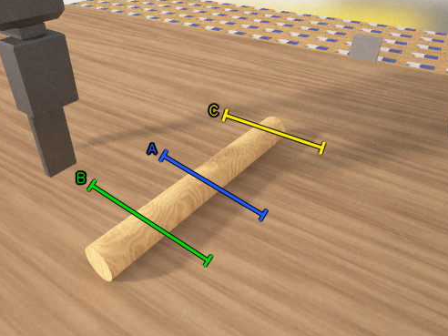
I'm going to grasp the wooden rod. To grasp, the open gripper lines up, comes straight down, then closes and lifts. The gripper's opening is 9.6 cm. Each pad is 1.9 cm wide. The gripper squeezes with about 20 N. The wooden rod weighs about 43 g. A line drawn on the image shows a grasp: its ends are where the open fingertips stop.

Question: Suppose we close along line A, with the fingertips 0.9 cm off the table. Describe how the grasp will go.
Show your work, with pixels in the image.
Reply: Open fingertips: [163, 155] and [263, 215]
Way in: clear.
The fingers overlap it by 1.3 cm from their tips.
Width at the pads: 2.2 cm
Once gripped, the pads press on it head-on.
Weight: about 43 g
Center of mass: [207, 179], 0.0 cm horizontally from the middle of where it's gripped
The pads can hold that.
Answer: It's held firmly, and lifts cleanly.
